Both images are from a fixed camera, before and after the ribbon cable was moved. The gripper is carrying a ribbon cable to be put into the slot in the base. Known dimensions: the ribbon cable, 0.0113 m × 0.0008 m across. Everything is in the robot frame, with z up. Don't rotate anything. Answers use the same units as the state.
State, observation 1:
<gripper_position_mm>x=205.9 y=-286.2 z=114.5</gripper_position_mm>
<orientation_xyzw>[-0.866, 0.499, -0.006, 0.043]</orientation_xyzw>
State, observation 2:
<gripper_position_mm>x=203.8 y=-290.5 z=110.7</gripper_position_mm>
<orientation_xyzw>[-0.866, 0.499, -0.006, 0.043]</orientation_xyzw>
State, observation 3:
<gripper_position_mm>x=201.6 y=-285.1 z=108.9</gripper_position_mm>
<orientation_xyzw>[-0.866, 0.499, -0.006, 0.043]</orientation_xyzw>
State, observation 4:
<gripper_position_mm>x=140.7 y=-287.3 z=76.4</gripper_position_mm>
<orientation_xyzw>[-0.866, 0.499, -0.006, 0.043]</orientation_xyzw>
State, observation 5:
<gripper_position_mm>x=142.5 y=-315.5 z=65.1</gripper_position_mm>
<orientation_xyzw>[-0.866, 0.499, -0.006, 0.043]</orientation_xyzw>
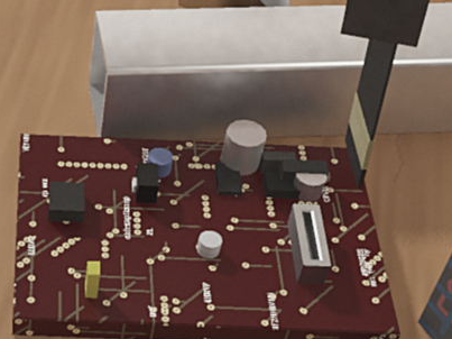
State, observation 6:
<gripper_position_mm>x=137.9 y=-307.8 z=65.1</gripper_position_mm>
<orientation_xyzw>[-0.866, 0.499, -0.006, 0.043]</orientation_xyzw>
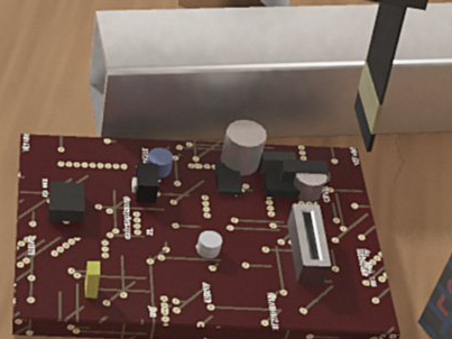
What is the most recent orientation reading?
[-0.866, 0.499, -0.006, 0.043]
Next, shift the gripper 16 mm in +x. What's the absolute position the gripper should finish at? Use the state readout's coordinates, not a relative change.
x=153.9 y=-307.8 z=65.1
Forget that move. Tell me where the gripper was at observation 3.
x=201.6 y=-285.1 z=108.9
